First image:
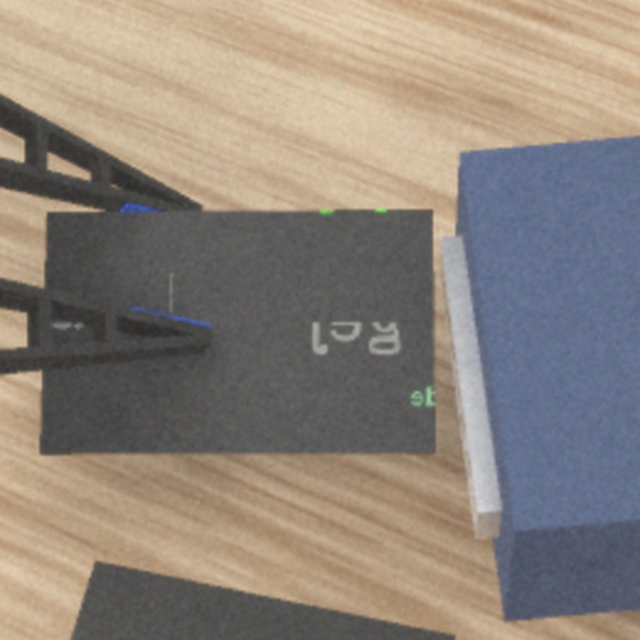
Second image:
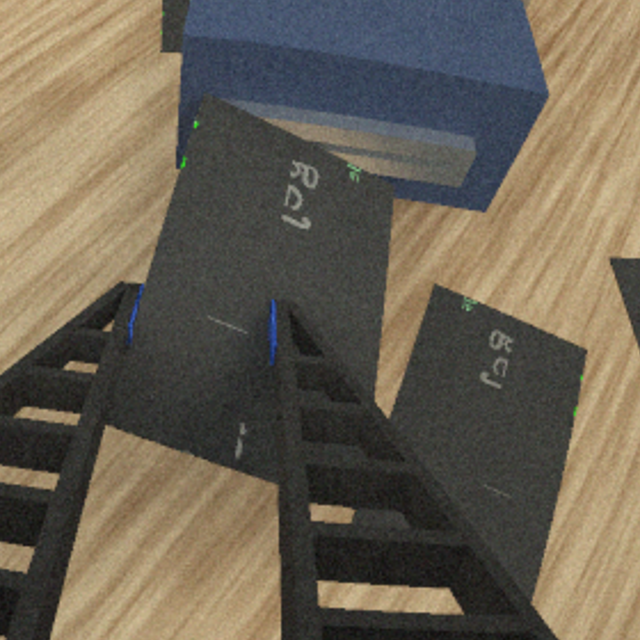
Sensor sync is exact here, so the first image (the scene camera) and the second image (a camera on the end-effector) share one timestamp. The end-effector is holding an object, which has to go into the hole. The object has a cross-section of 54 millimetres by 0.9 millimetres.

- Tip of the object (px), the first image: [434, 330]
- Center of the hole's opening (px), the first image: [457, 384]
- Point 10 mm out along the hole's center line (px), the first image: [411, 388]
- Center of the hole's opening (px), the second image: [343, 149]
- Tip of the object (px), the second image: [303, 139]
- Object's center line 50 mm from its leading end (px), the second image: [271, 310]
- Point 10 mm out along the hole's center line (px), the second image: [343, 178]
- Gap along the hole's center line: 4 mm
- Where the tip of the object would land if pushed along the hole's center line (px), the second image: [303, 129]
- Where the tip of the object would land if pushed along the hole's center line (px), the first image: [451, 328]

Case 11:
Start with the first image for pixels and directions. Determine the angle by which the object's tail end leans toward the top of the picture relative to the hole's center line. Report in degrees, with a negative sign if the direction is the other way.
5

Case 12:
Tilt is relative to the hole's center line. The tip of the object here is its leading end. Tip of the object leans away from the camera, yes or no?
No

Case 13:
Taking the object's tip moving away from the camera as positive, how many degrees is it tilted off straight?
-3°

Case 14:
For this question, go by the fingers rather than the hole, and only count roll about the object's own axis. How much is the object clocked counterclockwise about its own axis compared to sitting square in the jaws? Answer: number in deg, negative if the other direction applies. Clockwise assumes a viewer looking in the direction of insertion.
-20

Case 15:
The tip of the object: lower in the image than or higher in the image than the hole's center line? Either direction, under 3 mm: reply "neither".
Higher

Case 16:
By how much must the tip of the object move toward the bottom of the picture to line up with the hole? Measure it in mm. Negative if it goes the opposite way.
12

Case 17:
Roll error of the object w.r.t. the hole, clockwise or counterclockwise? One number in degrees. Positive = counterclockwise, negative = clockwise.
-20

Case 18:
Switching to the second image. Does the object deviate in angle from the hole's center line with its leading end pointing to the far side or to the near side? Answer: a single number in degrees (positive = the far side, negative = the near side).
1
